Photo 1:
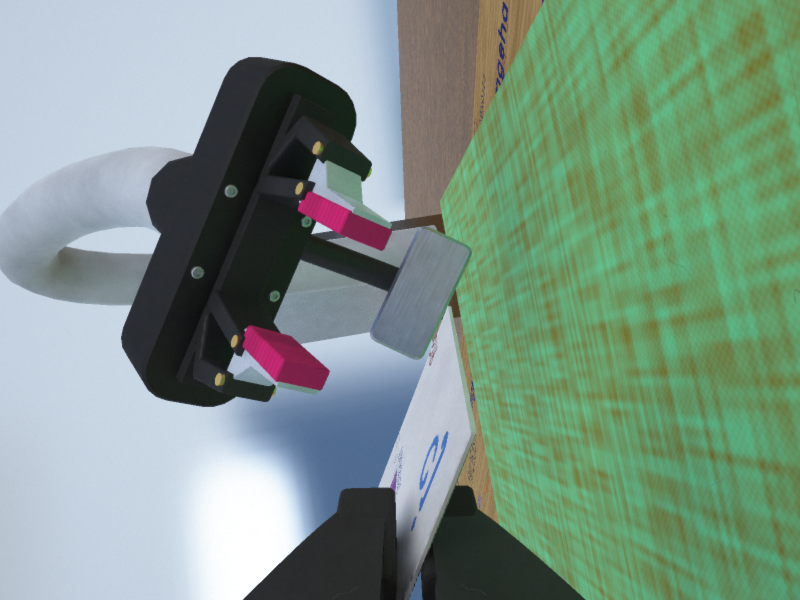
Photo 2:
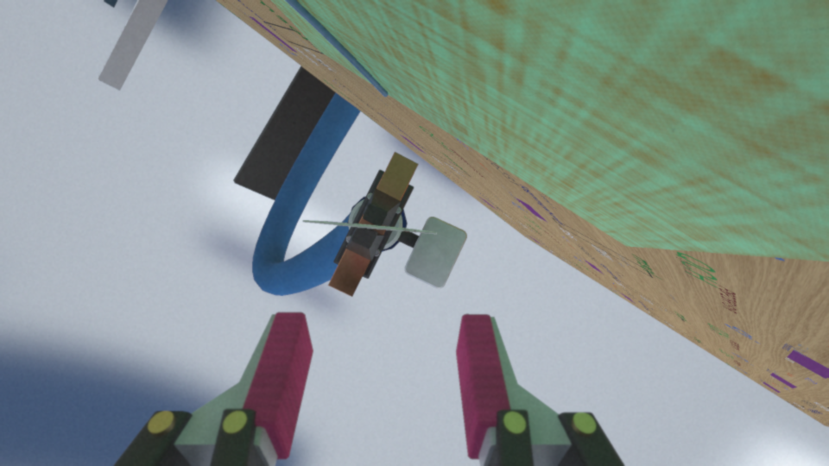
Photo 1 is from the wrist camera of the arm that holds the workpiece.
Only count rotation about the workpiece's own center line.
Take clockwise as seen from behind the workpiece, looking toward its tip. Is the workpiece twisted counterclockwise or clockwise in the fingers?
Clockwise
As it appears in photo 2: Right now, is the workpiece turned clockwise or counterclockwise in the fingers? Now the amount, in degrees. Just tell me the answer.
Counterclockwise, 21 deg
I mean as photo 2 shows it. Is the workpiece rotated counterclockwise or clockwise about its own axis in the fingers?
Counterclockwise
